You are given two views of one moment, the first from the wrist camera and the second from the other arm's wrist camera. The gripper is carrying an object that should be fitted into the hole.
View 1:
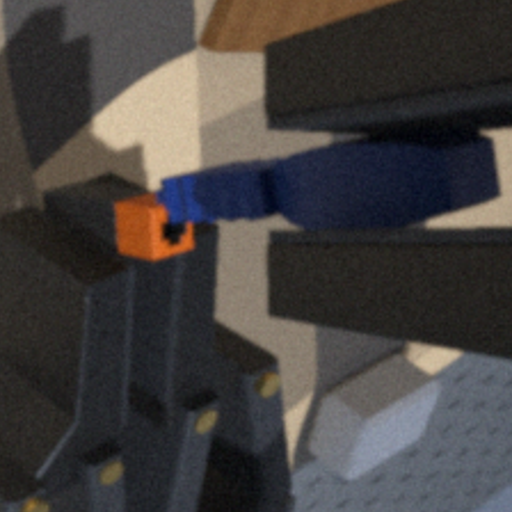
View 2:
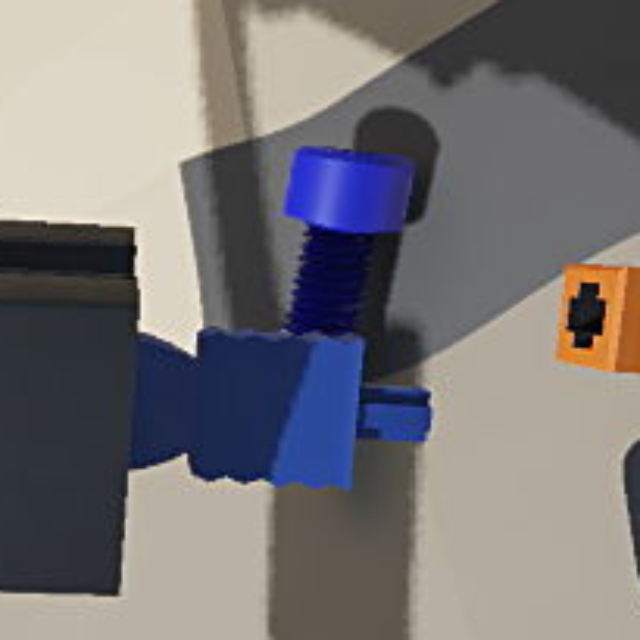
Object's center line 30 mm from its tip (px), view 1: [404, 178]
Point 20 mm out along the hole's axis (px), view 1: [304, 251]
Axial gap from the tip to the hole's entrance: 8.0 mm
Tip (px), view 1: [167, 194]
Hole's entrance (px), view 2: [585, 315]
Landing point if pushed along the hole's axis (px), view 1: [121, 187]

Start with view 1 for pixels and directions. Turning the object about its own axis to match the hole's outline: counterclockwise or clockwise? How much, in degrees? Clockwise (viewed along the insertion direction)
Counterclockwise, 1°

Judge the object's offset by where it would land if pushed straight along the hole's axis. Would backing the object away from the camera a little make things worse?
No

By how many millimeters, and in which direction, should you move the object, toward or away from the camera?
11.2 mm away from the camera
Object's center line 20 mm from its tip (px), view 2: [178, 400]

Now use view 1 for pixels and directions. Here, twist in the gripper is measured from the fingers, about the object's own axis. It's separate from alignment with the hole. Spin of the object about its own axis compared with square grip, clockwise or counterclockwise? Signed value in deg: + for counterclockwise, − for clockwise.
11

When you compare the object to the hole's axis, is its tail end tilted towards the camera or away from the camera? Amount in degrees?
Towards, 3°
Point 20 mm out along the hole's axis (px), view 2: [324, 303]
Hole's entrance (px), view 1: [174, 228]
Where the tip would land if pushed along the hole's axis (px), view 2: [518, 418]

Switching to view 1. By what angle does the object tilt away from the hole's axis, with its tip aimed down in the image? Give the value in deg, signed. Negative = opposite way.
9

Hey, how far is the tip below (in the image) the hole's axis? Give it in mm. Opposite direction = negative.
-4.5

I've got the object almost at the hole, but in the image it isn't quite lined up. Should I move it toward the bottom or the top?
bottom
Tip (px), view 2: [425, 414]
